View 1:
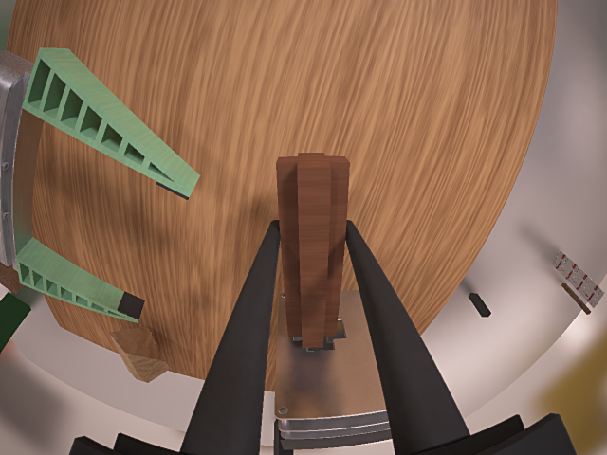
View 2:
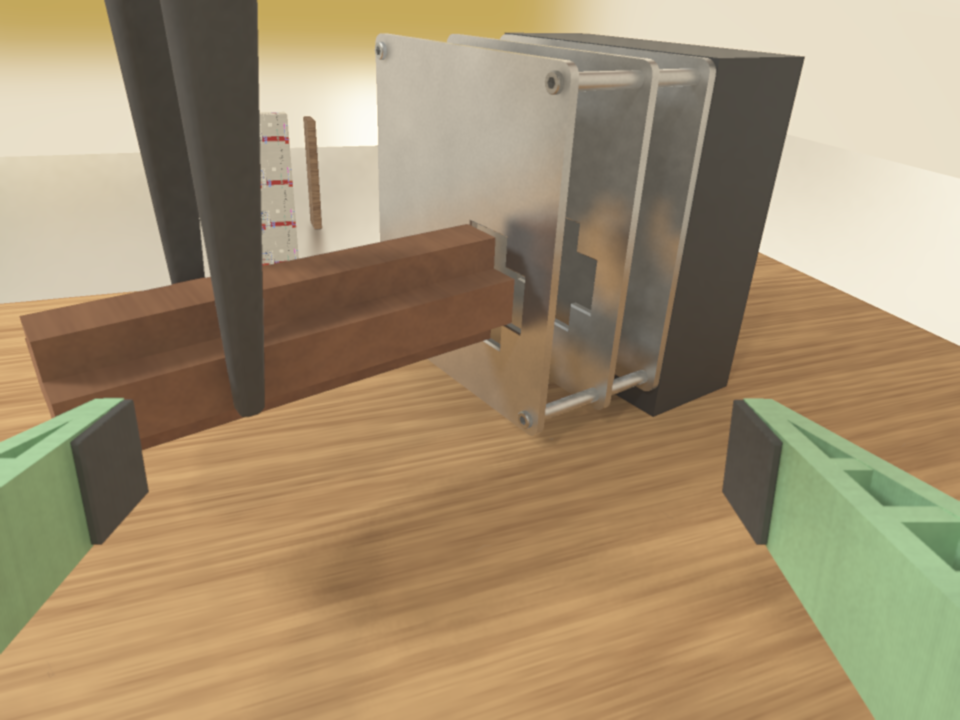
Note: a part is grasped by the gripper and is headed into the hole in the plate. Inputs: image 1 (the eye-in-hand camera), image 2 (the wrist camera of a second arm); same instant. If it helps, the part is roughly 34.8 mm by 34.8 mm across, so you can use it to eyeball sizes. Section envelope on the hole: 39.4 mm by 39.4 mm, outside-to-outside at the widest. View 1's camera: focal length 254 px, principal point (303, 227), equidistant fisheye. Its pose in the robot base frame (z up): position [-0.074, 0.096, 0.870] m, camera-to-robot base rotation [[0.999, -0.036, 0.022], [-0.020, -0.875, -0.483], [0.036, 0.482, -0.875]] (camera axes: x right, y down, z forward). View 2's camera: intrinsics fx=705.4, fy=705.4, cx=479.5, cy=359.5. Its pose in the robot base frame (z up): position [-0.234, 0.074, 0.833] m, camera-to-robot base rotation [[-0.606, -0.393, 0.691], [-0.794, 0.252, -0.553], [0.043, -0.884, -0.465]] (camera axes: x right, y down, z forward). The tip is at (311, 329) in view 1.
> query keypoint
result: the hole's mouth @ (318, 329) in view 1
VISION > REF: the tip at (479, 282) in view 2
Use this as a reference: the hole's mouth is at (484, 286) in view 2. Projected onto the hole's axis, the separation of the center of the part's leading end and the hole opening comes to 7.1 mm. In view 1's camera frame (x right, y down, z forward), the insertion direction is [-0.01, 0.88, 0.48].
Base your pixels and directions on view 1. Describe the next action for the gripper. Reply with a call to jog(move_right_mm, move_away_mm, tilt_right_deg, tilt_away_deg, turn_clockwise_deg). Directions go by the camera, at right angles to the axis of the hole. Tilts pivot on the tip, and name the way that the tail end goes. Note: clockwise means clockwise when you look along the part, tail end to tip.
jog(5.5, 5.6, 1, -1, -1)
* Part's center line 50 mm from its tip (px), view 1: (312, 278)
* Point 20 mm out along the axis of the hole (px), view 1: (320, 312)
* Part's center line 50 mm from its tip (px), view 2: (338, 319)
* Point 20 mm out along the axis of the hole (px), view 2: (434, 297)
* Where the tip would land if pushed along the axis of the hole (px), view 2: (496, 278)
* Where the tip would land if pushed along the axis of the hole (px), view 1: (311, 334)
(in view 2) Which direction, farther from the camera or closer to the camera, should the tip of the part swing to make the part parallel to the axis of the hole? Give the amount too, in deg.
Closer, 0.4 deg
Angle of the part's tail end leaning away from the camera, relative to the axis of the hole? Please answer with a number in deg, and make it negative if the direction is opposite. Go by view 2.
-0.4
